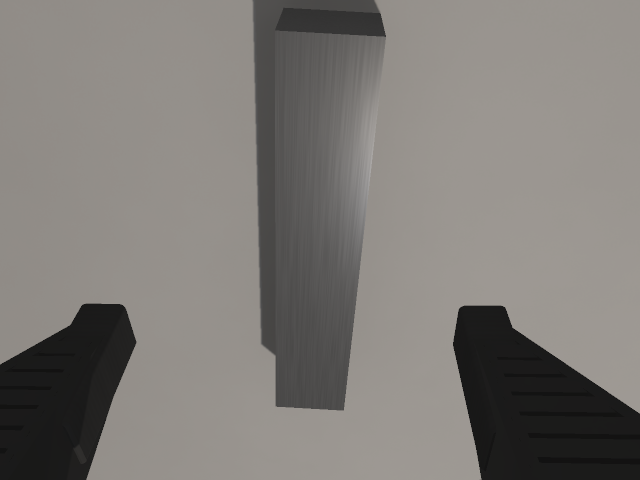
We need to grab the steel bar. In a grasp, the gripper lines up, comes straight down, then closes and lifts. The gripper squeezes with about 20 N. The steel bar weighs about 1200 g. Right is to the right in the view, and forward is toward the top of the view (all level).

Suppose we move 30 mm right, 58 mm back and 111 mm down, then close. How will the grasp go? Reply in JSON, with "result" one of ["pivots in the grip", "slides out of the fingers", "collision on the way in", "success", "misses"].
{"result": "collision on the way in"}

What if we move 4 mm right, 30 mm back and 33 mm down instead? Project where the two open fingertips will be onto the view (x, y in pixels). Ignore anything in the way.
(206, 319) and (433, 320)

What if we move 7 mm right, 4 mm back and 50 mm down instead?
(216, 205) and (446, 205)
